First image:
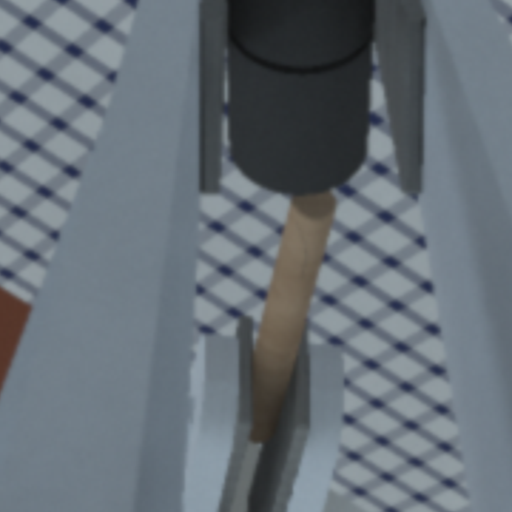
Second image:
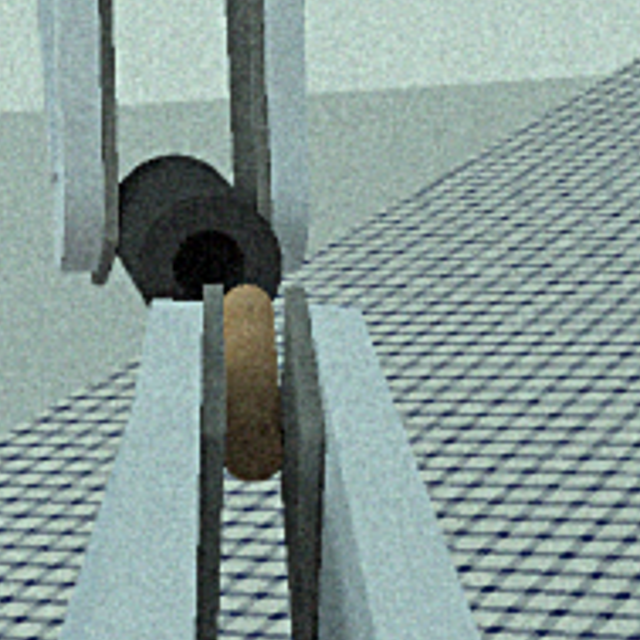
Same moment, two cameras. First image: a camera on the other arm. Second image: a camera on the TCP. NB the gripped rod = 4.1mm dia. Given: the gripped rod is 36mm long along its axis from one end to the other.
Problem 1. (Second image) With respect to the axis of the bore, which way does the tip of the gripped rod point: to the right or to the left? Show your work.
Tip at (246, 310)
30 mm back along its center line: (251, 423)
If it were straight, that would be at (318, 401)
The difference has a component of 65.5 px to the left
At about 15.28 px/mm, that's 65.5 / 15.28 = 4.3 mm
Its back end leans asin(4.3 / 30) = 8° that way, so its tip points to the right
=> Right

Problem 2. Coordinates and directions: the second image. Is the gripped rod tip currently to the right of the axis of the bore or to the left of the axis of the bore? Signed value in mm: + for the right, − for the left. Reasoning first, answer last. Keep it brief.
Tip at (246, 310), bore at (210, 267)
Gap along the axis ≈ 9.2 mm
Pushed straight in, it lands at (228, 287)
Its miss has a component of 18.9 px to the right
Scale that way ≈ 12.42 px/mm
Offset = 18.9 / 12.42 = 1.5 mm
=> +1.5

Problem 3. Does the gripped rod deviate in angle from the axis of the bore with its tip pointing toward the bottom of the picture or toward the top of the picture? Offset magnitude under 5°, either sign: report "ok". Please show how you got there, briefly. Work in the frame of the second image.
Tip at (246, 310)
30 mm back along its center line: (251, 423)
If it were straight, that would be at (318, 401)
The difference has a component of 20.9 px toward the bottom of the picture
At about 15.04 px/mm, that's 20.9 / 15.04 = 1.4 mm
Its back end leans asin(1.4 / 30) = 3° that way, so its tip points toward the top of the picture
=> ok

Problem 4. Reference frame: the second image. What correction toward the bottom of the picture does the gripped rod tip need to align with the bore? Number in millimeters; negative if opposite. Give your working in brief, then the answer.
Tip at (246, 310), bore at (210, 267)
Gap along the axis ≈ 9.2 mm
Pushed straight in, it lands at (228, 287)
Its miss has a component of 20.8 px toward the bottom of the picture
Scale that way ≈ 12.34 px/mm
Offset = 20.8 / 12.34 = 1.7 mm
=> -1.7

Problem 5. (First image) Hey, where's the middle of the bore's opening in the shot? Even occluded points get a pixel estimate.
(298, 142)

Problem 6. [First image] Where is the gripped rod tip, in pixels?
(314, 200)

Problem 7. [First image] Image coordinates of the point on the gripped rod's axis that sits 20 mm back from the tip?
(280, 331)

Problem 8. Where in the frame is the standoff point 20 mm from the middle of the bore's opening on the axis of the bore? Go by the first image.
(295, 293)

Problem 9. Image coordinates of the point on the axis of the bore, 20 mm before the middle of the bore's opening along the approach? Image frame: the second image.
(248, 317)

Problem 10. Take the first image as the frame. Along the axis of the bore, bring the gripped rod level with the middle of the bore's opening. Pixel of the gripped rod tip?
(316, 128)

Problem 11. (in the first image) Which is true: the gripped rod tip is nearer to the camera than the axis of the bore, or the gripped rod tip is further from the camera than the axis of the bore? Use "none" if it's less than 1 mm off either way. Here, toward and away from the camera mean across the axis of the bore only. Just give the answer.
Further

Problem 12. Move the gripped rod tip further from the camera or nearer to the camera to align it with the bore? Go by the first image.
Nearer
